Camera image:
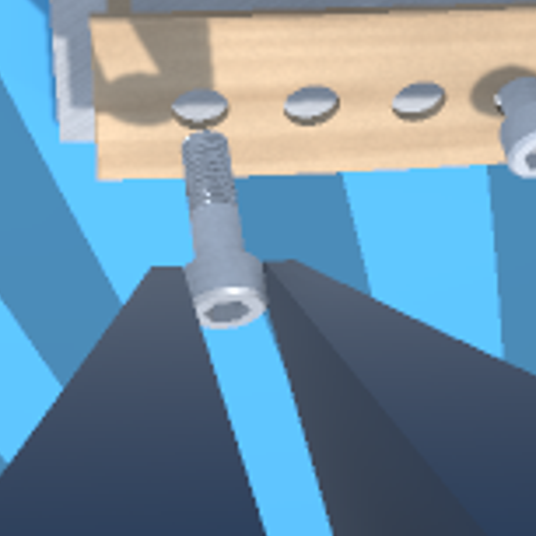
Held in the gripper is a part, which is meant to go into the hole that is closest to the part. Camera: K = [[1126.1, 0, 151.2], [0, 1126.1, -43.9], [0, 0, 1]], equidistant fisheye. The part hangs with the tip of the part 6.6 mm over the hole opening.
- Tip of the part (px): (204, 143)
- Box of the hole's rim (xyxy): [171, 89, 229, 129]
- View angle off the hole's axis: 46 deg
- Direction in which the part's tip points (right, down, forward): [-0.08, -0.69, 0.72]
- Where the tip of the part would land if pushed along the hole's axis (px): (200, 106)
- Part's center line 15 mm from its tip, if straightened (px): (212, 239)
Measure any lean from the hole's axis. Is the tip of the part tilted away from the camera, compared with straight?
No
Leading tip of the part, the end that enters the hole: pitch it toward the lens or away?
Away
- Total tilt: 7 deg
